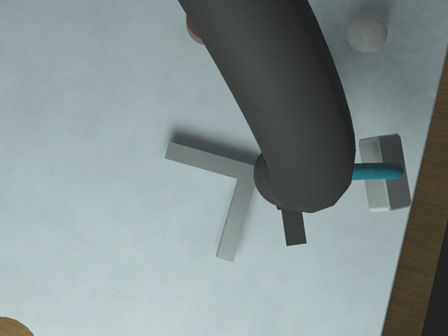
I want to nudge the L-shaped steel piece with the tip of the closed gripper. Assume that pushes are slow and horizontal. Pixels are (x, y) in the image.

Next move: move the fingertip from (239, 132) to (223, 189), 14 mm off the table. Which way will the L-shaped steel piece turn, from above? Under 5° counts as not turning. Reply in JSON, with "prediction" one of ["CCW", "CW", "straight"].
{"prediction": "straight"}
